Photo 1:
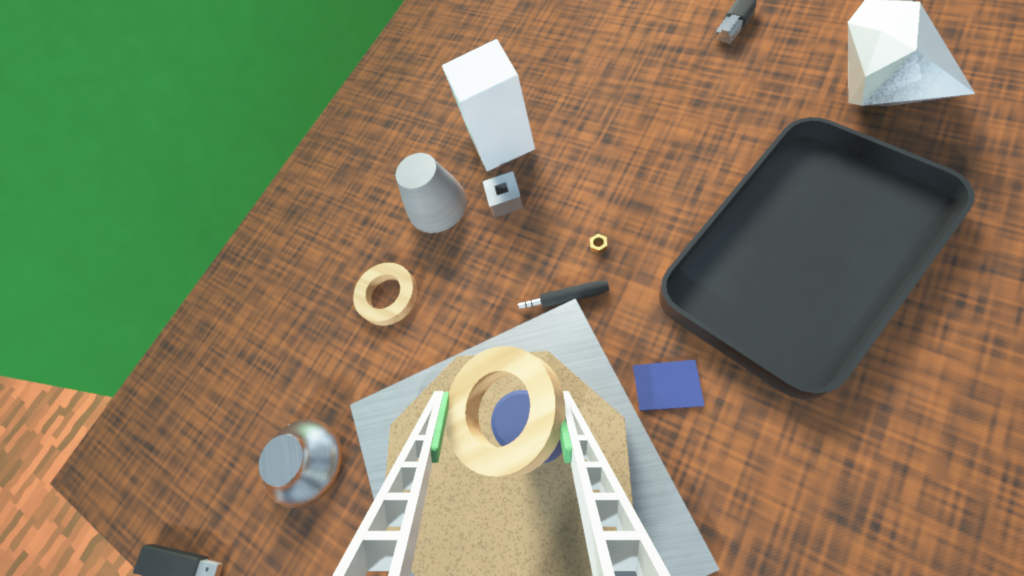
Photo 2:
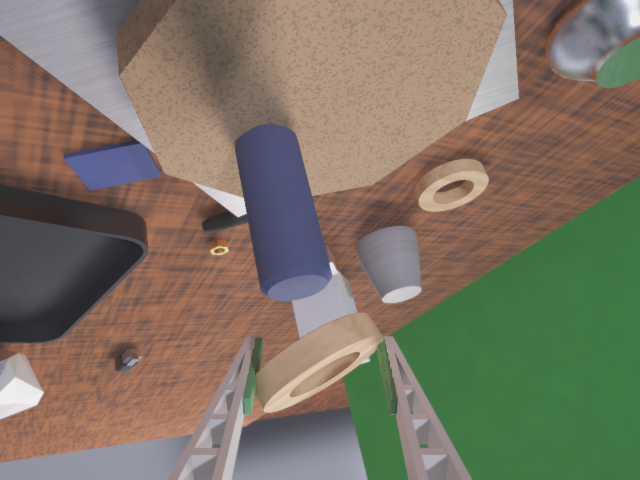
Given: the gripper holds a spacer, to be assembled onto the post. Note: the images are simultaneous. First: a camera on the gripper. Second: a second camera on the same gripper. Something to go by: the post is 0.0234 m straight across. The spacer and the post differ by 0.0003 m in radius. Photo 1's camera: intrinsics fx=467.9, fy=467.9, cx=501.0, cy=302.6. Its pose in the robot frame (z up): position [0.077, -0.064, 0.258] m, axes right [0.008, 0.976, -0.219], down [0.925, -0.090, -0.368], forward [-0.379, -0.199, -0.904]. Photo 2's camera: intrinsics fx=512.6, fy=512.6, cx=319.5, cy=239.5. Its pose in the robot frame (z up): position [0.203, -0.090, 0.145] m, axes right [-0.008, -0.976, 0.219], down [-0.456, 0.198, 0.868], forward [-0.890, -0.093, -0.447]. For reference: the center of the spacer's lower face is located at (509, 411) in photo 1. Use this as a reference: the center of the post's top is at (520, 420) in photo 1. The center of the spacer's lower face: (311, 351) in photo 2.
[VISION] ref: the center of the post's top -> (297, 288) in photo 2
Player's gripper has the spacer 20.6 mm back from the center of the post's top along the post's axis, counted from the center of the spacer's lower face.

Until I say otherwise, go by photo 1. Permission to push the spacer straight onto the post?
No. Swing the spacer's tail end 18° right, pivoting on its leading end. Then push it straight on.
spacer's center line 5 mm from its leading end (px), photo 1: (501, 409)
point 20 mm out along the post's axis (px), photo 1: (509, 411)
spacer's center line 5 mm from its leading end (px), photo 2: (320, 365)
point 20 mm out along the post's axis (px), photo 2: (311, 349)
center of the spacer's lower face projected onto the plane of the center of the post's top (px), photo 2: (297, 288)
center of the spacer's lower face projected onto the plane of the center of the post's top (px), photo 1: (520, 420)
